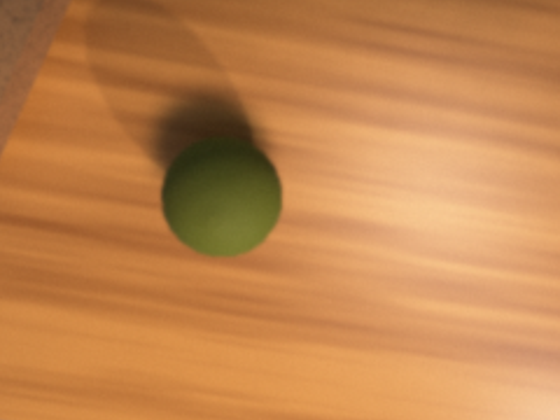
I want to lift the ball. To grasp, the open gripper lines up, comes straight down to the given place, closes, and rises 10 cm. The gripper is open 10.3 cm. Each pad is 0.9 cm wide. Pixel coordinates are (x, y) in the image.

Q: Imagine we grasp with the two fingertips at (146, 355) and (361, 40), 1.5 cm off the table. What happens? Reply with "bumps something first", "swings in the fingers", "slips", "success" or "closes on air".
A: success
